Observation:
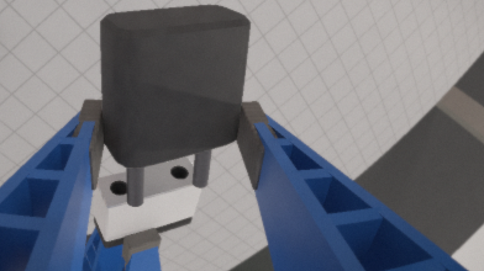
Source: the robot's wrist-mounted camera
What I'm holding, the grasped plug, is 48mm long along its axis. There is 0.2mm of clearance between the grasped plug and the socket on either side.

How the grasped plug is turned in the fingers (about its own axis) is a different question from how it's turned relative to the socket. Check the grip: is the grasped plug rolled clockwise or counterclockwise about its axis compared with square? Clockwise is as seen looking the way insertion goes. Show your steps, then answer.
Across its tip, its midline runs from (127, 204) to (206, 182)
Square in the fingers, that would run from (124, 193) to (212, 193)
So it's rolled about 24° counterclockwise
So: Counterclockwise
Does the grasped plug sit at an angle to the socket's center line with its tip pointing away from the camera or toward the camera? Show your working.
Tip at (168, 193)
30 mm back along its center line: (174, 92)
If it were straight, that would be at (187, 106)
The difference has a component of 12.9 px away from the camera
At about 2.66 px/mm, that's 12.9 / 2.66 = 4.8 mm
Its tail end leans asin(4.8 / 30) = 9° that way, so its tip points toward the camera
So: Toward
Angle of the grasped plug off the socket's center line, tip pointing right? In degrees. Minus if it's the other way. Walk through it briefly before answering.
Tip at (168, 193)
30 mm back along its center line: (174, 92)
If it were straight, that would be at (187, 106)
The difference has a component of 15.4 px left
At about 4.5 px/mm, that's 15.4 / 4.5 = 3.4 mm
Its tail end leans asin(3.4 / 30) = 7° that way, so its tip points right
So: 7
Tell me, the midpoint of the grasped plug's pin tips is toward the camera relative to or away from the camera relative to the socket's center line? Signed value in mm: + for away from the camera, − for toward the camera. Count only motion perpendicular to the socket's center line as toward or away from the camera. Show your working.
Tip at (168, 193), socket at (150, 180)
Gap along the axis ≈ 5.4 mm
Pushed straight in, it lands at (165, 205)
Its miss has a component of 22.2 px toward the camera
Scale that way ≈ 2.67 px/mm
Offset = 22.2 / 2.67 = 8.3 mm
So: -8.3
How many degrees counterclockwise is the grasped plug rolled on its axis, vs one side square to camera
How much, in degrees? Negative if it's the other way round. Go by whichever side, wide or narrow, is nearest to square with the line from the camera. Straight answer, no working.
29
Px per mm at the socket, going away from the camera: 2.5
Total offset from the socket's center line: 10.0 mm
